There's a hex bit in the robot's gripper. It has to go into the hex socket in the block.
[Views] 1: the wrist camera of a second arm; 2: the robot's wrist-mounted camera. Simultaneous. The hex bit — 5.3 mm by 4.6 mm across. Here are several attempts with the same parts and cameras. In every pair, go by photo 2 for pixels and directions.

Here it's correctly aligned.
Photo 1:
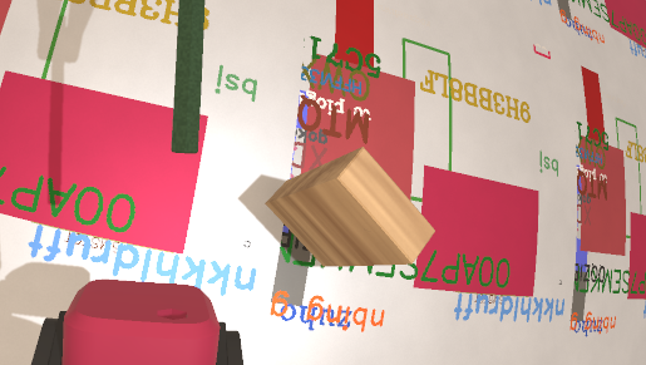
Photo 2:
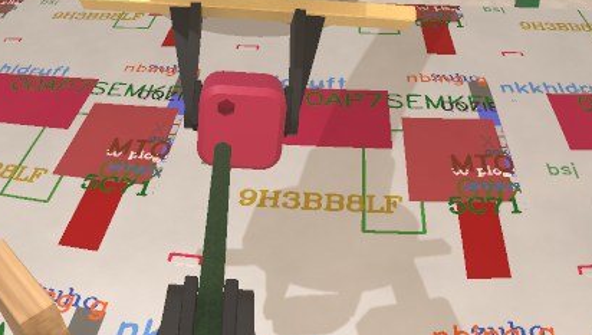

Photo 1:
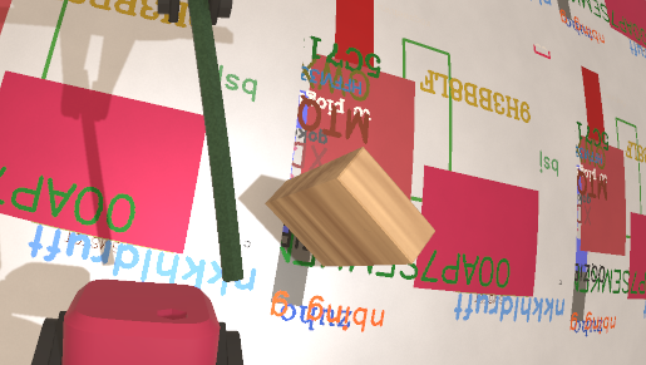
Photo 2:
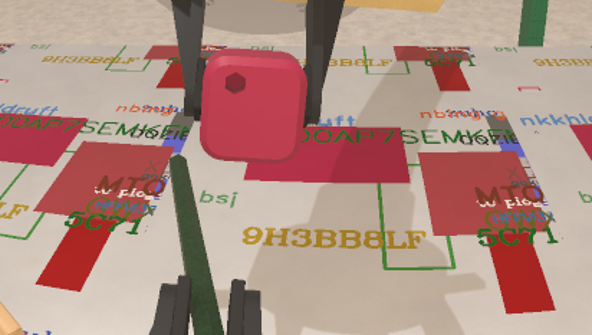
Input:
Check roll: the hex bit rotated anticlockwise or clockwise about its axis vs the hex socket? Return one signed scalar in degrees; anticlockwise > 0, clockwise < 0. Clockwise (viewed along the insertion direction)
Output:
0.1
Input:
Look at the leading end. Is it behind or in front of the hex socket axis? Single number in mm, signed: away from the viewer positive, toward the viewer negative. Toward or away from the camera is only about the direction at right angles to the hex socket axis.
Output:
24.8
